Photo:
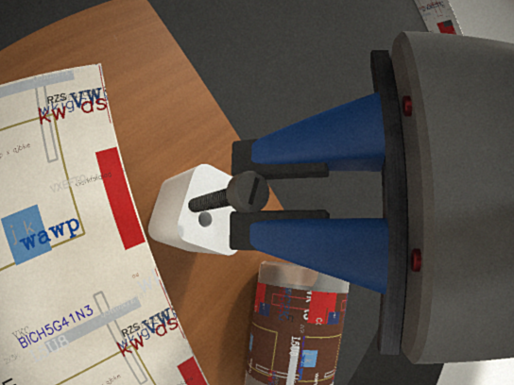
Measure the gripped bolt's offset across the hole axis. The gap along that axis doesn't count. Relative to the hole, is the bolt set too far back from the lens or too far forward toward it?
Too far forward toward the lens, 8 mm.

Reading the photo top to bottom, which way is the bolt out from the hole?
Toward the top

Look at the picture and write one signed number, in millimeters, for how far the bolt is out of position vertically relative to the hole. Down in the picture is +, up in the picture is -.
-6 mm

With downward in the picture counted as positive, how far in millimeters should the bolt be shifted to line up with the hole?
+6 mm

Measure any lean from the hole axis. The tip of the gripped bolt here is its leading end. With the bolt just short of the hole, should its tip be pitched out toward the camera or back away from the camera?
Out toward the camera

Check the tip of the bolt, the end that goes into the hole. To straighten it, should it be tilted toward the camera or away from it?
Toward the camera

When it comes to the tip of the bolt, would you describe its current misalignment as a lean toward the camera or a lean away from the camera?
Away
